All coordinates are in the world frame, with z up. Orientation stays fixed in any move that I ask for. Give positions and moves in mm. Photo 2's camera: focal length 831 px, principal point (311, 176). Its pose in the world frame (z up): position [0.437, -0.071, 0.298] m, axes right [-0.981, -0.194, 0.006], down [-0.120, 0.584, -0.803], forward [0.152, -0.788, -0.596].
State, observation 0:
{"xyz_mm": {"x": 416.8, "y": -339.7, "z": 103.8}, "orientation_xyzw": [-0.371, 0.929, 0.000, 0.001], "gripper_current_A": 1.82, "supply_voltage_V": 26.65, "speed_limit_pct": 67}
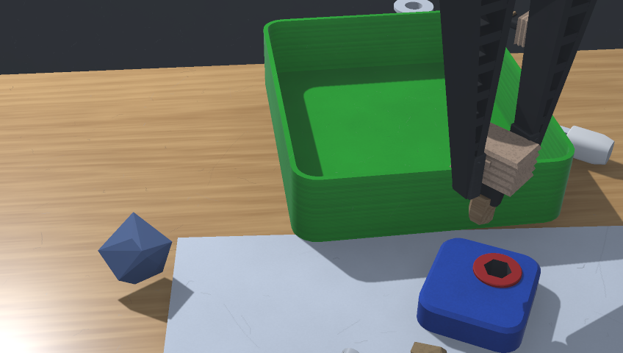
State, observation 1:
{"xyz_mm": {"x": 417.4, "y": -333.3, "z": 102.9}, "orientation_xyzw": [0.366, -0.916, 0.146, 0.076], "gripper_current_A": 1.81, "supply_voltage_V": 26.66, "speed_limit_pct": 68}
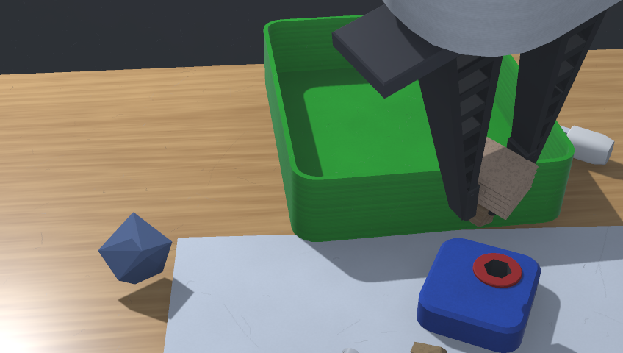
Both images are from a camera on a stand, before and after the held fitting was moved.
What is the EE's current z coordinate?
102.9

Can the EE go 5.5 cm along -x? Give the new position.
{"x": 362.4, "y": -333.3, "z": 102.9}
